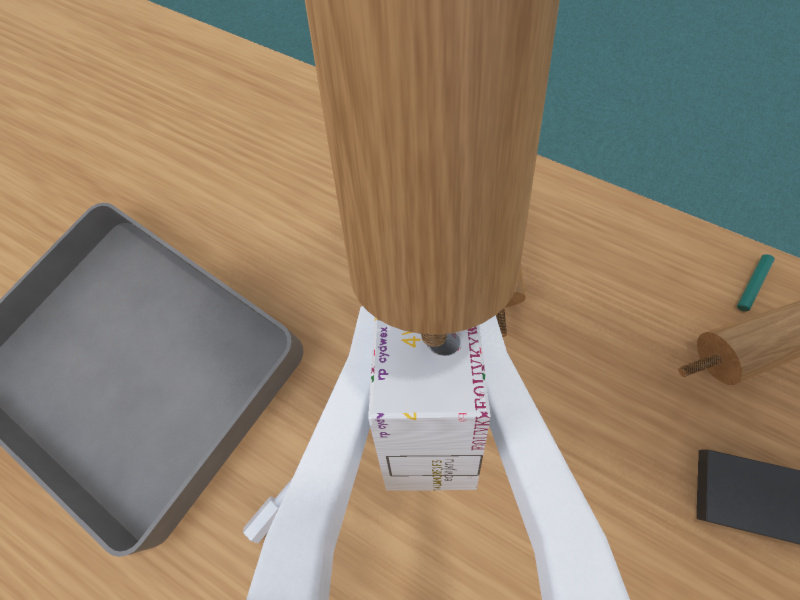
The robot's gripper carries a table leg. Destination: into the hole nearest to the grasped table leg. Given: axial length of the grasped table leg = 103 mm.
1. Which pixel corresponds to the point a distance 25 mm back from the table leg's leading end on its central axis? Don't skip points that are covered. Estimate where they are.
(433, 259)

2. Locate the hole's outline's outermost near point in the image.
(444, 353)

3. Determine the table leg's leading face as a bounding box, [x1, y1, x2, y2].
[421, 326, 446, 346]

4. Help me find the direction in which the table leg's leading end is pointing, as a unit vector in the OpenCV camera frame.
[0.06, 0.65, 0.76]

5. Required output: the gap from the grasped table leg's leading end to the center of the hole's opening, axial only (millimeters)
1.5

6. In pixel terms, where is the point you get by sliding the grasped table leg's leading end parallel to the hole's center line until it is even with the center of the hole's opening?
(434, 340)

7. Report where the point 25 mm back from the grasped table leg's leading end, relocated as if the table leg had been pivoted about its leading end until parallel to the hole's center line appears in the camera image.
(433, 258)
